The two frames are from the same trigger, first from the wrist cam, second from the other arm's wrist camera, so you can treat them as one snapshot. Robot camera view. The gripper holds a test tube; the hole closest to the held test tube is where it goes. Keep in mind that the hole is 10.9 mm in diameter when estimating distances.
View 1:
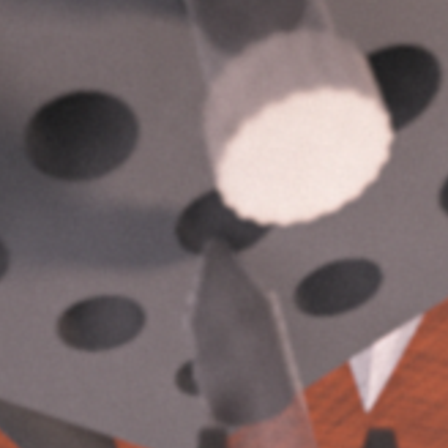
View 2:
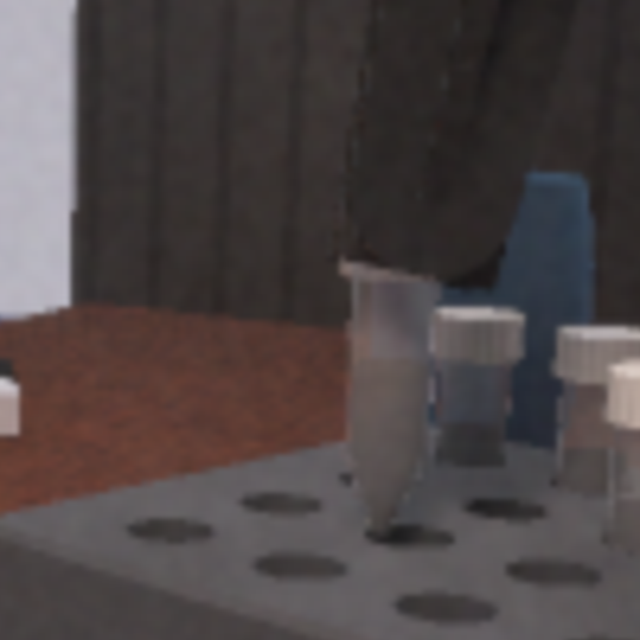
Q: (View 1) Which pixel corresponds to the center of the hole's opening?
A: (225, 222)
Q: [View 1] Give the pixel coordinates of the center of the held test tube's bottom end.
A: (213, 246)
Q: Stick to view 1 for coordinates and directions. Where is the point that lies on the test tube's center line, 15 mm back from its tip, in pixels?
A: (241, 358)
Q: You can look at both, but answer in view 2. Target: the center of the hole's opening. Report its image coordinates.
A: (409, 536)
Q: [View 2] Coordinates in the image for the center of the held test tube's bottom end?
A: (380, 531)
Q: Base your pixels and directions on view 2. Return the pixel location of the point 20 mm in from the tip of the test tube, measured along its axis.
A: (390, 368)
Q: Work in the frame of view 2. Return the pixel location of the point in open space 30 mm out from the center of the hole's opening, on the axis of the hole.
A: (425, 287)
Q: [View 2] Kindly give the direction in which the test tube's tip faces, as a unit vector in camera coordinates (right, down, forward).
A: [-0.02, 0.97, 0.25]
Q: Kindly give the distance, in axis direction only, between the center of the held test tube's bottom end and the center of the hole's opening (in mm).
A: 0.2
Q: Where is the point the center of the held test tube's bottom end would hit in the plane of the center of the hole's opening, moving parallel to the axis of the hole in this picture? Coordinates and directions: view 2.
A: (380, 533)
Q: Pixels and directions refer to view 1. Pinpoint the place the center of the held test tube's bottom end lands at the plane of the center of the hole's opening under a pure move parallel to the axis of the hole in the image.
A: (213, 245)
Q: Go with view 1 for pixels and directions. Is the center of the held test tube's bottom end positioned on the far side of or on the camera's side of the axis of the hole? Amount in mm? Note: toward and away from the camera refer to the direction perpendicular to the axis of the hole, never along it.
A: 3.0 mm to the far side
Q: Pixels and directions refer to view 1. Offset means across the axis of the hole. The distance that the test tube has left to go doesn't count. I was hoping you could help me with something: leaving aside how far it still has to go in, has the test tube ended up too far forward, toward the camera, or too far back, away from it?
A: back
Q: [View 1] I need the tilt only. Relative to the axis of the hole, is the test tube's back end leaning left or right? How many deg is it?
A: 0.4 degrees left
